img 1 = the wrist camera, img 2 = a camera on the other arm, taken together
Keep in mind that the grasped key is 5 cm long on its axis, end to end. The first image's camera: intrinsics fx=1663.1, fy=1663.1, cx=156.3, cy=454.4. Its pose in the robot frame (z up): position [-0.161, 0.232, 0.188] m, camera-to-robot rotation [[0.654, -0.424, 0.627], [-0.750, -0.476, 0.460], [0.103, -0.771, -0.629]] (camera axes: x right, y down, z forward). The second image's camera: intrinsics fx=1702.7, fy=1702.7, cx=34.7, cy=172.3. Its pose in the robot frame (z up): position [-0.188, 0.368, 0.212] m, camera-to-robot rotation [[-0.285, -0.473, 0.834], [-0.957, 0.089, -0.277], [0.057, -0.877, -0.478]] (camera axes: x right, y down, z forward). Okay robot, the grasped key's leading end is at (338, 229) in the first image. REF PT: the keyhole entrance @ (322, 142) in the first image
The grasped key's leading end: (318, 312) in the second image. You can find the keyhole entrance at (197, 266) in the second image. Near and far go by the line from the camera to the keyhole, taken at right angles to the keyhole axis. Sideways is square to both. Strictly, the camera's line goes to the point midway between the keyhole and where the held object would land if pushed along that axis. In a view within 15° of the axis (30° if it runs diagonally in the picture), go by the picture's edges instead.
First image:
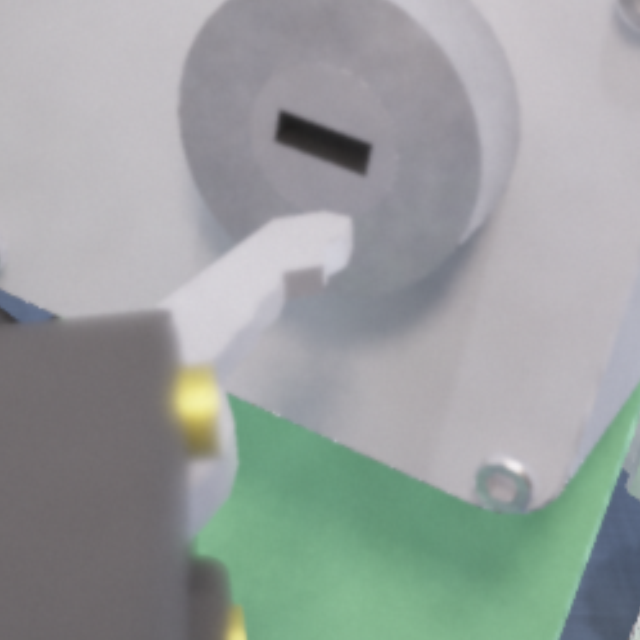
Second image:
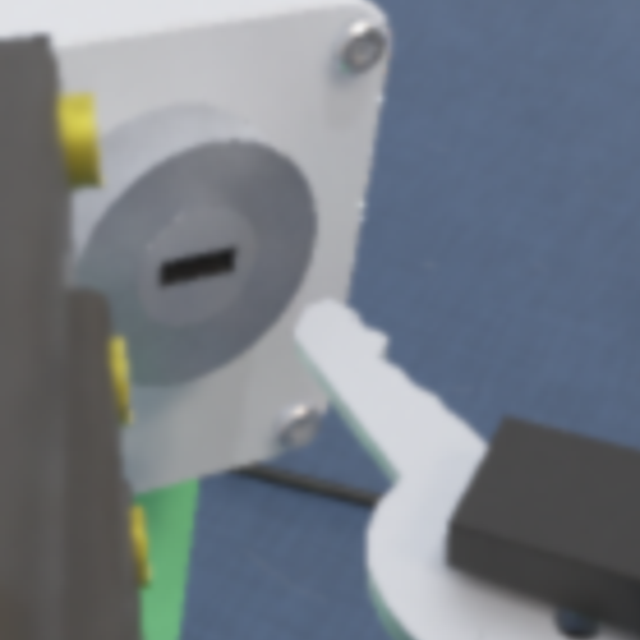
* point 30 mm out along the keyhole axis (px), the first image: (143, 284)
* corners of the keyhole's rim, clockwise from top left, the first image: (279, 108), (373, 143), (366, 177), (273, 141)
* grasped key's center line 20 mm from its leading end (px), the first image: (194, 341)
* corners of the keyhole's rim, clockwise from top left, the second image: (160, 261), (237, 245), (233, 272), (157, 288)
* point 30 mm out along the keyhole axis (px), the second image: (361, 427)
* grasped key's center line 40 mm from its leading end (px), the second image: (540, 590)
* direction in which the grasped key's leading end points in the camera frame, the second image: [-0.34, -0.53, 0.78]
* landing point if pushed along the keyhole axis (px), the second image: (258, 256)
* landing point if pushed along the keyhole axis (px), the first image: (398, 175)

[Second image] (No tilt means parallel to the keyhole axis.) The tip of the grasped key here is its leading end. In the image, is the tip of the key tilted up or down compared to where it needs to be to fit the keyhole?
up

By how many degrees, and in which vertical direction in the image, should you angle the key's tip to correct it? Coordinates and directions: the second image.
7° down

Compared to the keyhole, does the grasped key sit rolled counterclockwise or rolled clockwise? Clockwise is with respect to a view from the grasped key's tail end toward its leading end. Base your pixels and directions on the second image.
counterclockwise

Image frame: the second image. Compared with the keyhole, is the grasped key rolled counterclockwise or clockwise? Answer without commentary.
counterclockwise

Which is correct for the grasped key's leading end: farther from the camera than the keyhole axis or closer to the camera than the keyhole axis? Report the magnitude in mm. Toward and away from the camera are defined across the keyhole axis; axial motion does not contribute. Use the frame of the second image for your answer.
farther, 6 mm

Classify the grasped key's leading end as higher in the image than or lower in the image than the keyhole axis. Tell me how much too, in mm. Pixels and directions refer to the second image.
higher, 5 mm

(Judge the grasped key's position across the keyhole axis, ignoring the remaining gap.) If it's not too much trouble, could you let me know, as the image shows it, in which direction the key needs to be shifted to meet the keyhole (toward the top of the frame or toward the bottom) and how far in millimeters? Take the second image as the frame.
Toward the bottom of the frame, 5 mm

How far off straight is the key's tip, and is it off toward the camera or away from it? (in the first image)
6°, toward the camera

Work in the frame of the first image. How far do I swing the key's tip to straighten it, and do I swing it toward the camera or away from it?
6°, away from the camera
